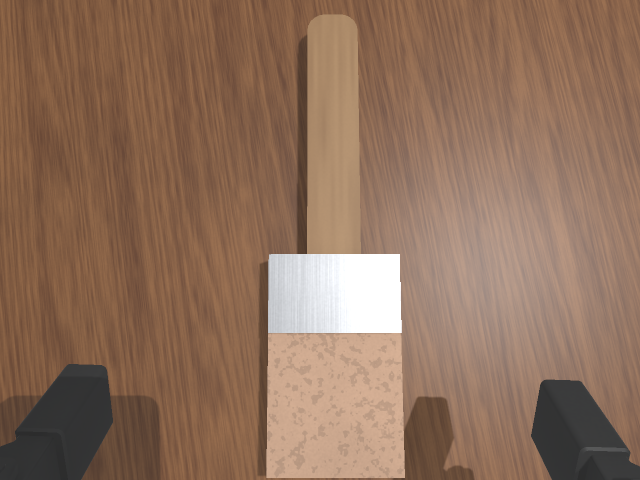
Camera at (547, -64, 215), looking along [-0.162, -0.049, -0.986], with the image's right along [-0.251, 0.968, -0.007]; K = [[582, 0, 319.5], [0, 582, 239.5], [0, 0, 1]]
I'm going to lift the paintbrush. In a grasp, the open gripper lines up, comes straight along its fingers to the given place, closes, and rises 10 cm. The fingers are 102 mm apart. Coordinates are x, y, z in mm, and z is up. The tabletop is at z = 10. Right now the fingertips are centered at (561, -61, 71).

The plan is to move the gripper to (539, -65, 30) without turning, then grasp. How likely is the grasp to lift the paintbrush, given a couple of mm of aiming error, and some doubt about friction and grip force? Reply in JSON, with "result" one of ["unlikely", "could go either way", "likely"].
{"result": "unlikely"}

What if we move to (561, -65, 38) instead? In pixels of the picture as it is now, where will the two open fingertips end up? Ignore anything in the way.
(137, 381) and (481, 392)

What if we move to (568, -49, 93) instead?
(118, 456) and (629, 474)

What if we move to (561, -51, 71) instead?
(151, 406) and (577, 420)

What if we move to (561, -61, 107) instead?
(36, 414) and (609, 433)

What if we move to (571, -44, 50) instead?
(187, 438) and (563, 451)
